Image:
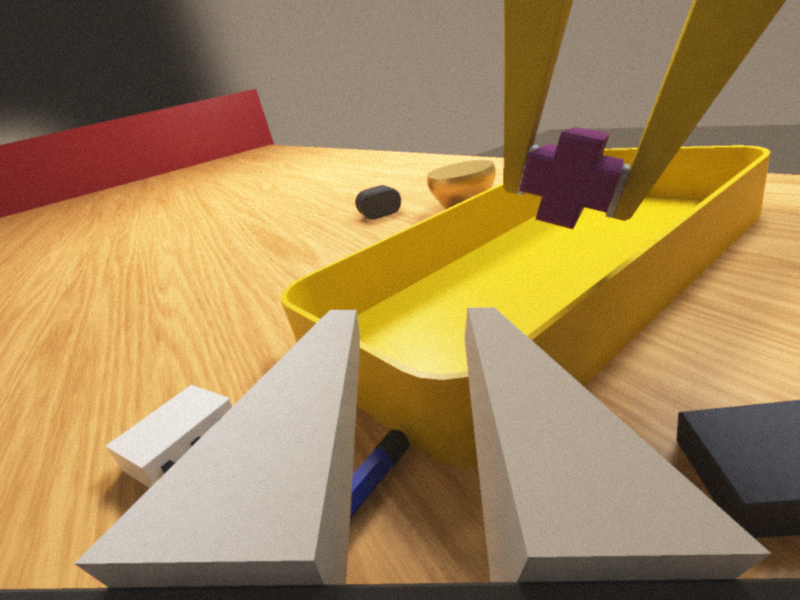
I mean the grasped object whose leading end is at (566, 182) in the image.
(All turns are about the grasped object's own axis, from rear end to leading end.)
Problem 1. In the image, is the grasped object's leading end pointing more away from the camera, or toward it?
toward
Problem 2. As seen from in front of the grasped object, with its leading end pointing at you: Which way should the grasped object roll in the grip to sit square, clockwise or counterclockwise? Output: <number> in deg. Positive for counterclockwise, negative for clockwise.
0
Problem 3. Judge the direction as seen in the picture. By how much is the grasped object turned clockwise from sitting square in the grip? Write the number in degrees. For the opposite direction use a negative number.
0
